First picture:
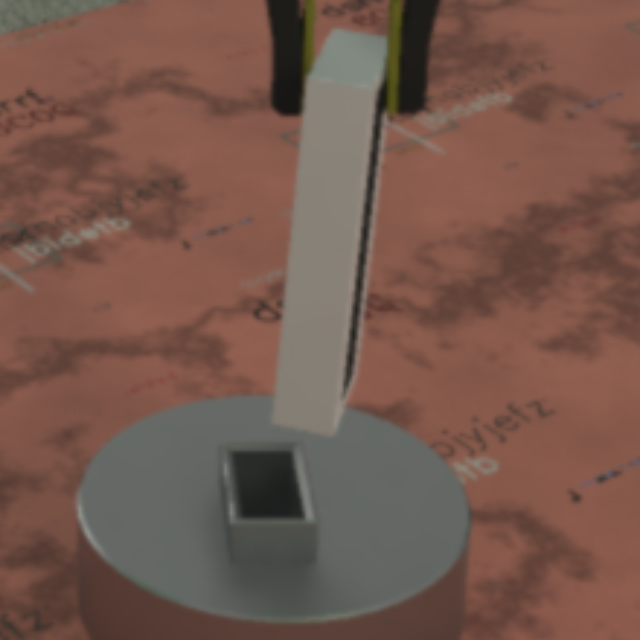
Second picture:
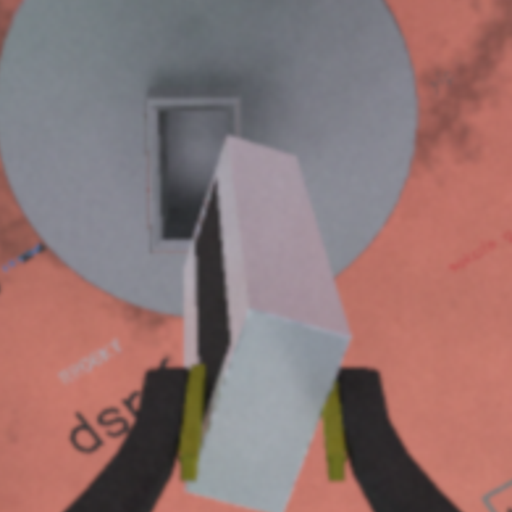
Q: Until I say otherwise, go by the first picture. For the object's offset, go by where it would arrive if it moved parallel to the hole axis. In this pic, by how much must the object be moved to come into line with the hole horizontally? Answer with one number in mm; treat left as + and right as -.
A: +11.5 mm
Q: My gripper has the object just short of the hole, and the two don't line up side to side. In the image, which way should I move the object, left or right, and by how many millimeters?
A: Left, 11.5 mm
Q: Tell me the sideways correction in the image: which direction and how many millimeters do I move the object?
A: Left, 11.5 mm
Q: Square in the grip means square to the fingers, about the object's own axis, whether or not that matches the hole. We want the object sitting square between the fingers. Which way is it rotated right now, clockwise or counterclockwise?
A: Right now it's rotated clockwise, by 18.4°.
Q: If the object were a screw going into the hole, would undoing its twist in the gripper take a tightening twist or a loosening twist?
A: It would take a loosening twist of 18.4 degrees.
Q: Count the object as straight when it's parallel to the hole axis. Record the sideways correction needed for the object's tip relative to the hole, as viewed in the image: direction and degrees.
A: Right, 3.4°
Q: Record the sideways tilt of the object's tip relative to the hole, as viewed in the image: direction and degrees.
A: Left, 3.4°
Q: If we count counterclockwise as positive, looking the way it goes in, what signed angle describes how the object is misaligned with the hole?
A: -18.4°
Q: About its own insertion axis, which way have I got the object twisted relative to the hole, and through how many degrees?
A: Clockwise, through 18.4 degrees.
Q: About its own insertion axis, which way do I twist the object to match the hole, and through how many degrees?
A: Counterclockwise, through 18.4 degrees.
